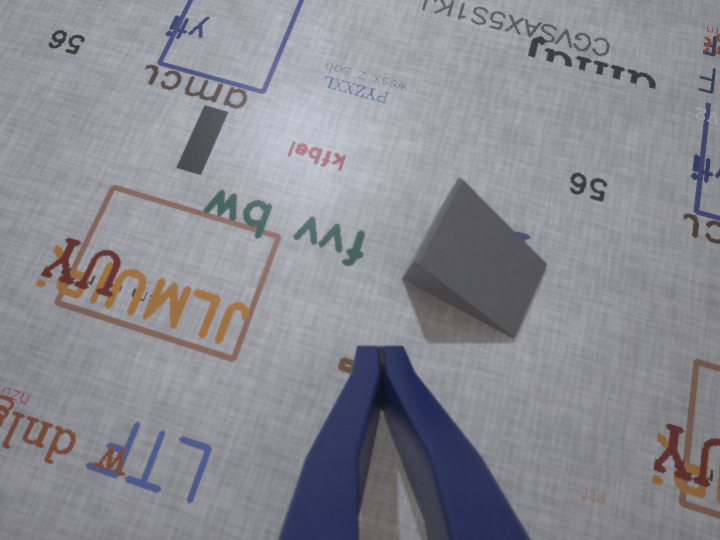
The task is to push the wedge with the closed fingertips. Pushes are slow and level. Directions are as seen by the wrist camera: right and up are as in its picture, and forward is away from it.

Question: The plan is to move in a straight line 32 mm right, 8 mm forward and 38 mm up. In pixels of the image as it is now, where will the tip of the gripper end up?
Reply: [447, 281]

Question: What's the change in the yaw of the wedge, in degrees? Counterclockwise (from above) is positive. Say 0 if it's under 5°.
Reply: 0
